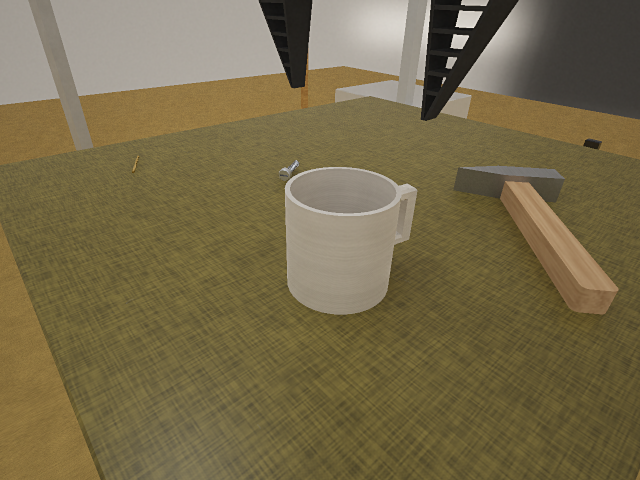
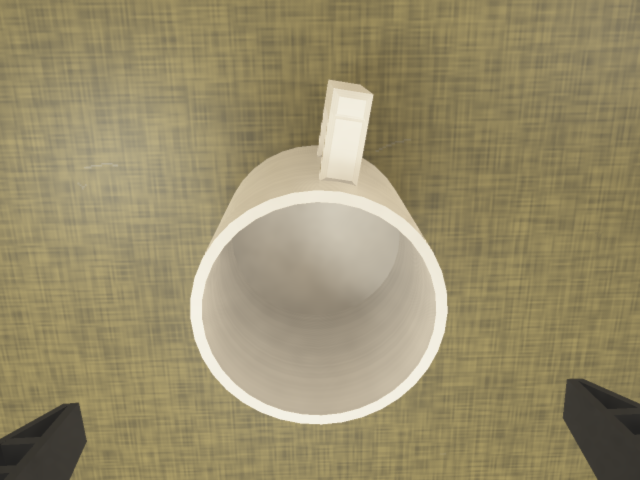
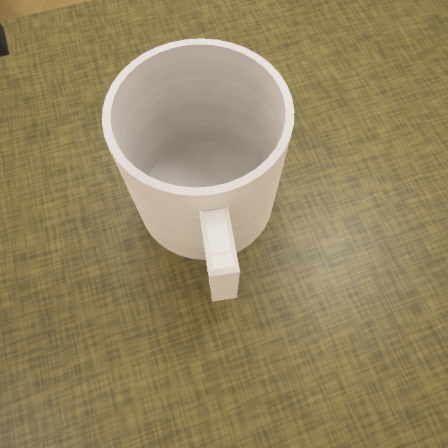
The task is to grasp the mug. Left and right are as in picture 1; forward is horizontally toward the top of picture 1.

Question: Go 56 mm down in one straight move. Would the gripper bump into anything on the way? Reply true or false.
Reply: false
